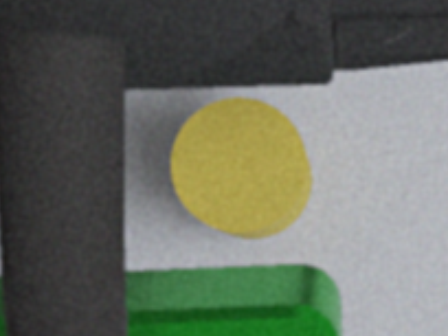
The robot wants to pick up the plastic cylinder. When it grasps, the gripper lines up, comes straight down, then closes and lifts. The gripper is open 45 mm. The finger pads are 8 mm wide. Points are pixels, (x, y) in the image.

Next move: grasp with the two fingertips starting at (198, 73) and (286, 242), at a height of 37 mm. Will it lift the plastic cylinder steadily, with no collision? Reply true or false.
true
